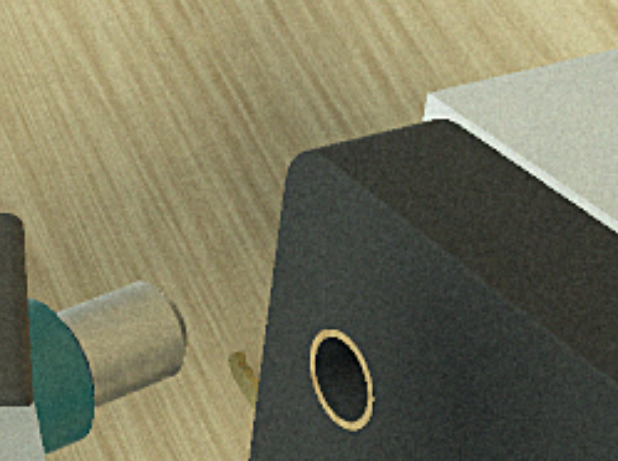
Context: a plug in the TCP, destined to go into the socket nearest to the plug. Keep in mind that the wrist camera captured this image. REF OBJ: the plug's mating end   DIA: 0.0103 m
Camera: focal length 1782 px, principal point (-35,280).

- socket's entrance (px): (341,379)
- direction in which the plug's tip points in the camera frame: [0.86, -0.32, 0.41]
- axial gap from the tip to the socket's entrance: 32.4 mm
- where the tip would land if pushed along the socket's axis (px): (422,253)
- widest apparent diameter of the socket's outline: 89 px
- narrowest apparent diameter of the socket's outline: 48 px
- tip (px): (166,324)
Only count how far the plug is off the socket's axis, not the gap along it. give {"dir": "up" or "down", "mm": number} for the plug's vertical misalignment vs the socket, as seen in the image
{"dir": "up", "mm": 11.2}
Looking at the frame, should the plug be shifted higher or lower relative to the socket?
Lower
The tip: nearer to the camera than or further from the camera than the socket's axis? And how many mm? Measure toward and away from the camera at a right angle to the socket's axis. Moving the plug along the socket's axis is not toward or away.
23.1 mm nearer
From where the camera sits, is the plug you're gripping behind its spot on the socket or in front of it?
In front
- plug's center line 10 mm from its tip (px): (85,356)
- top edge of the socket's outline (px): (328,337)
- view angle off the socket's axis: 58°
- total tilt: 6°
